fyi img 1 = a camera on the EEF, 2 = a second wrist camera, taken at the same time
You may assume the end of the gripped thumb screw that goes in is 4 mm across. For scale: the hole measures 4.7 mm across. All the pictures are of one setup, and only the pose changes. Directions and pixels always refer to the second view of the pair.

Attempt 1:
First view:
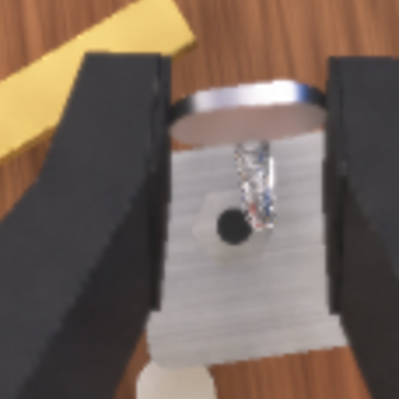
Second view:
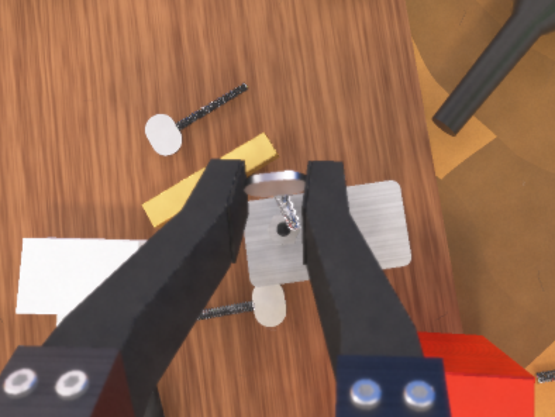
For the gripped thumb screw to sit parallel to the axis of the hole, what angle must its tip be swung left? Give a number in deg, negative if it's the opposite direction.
2

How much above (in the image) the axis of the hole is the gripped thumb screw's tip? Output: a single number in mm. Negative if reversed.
1

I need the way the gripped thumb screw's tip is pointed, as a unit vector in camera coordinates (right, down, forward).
[0.07, 0.42, 0.91]

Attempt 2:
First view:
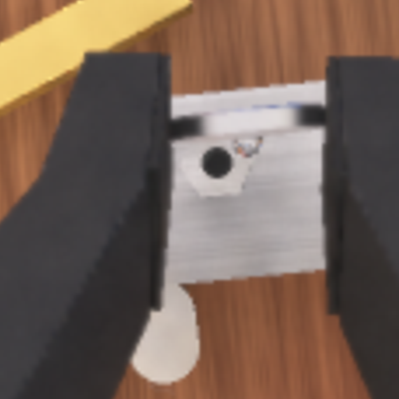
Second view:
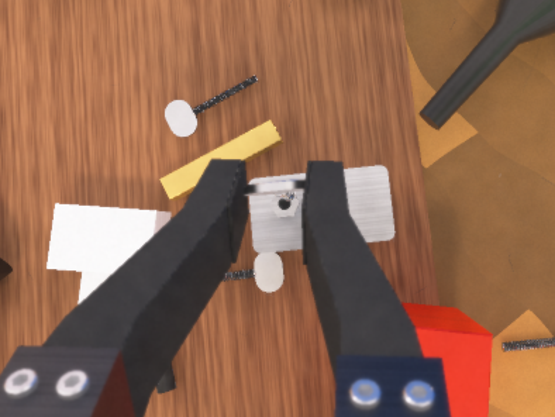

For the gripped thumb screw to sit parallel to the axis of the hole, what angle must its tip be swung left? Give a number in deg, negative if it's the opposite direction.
0

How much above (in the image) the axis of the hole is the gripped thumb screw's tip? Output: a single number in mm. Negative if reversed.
2

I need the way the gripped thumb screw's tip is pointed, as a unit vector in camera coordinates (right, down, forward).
[0.03, 0.15, 0.99]

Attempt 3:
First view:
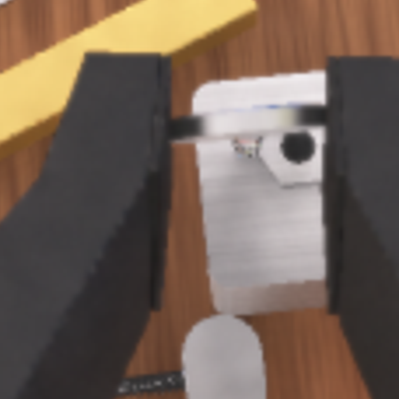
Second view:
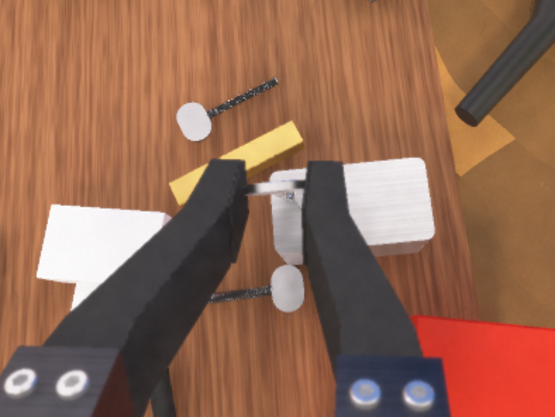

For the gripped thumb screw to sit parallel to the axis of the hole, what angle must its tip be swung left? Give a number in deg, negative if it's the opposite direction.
1

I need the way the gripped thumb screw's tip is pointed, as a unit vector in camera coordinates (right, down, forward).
[0.03, 0.15, 0.99]

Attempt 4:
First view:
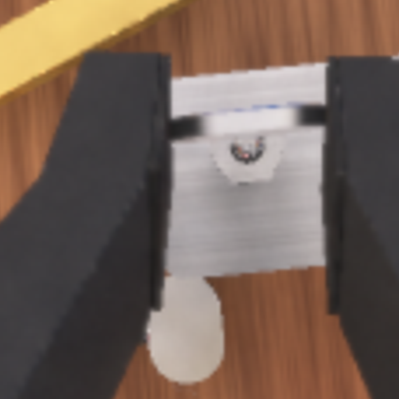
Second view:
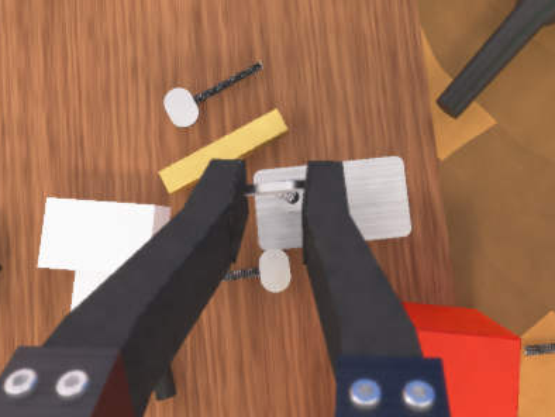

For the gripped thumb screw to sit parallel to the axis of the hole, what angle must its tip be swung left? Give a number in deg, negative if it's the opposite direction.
0

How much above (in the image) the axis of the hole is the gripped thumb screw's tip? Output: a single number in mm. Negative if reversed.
0

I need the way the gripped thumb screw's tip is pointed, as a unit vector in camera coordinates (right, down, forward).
[0.03, 0.15, 0.99]

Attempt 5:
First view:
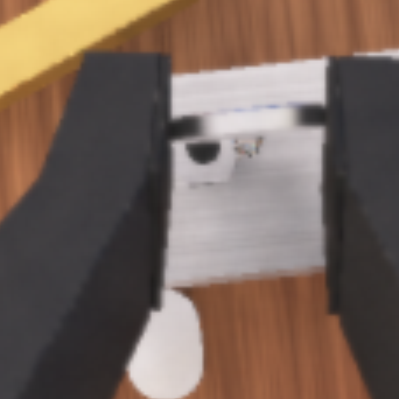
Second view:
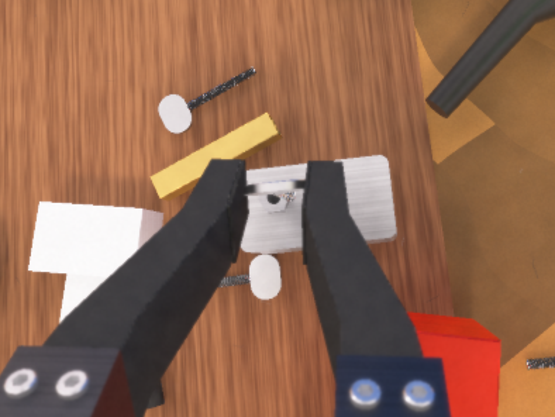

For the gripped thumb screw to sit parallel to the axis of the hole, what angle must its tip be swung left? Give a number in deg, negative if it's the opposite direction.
-5

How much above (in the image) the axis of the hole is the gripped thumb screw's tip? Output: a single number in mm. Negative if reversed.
0

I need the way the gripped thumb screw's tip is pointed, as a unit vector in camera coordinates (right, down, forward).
[0.03, 0.15, 0.99]

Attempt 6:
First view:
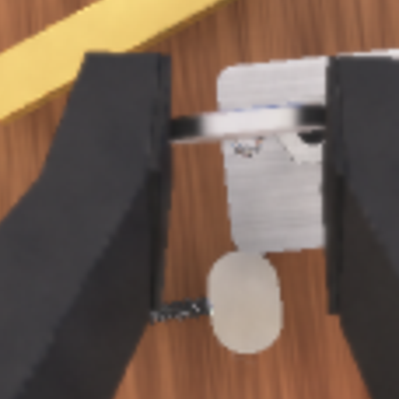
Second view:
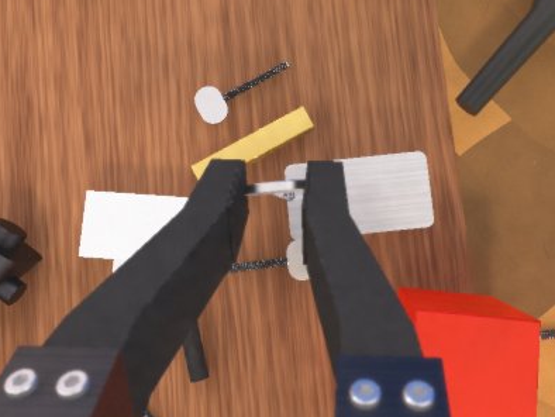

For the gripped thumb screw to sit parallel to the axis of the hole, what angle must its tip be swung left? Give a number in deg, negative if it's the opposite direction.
0

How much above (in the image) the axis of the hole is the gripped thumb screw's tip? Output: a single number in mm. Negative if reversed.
-3

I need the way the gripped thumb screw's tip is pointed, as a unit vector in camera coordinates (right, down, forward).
[0.03, 0.15, 0.99]
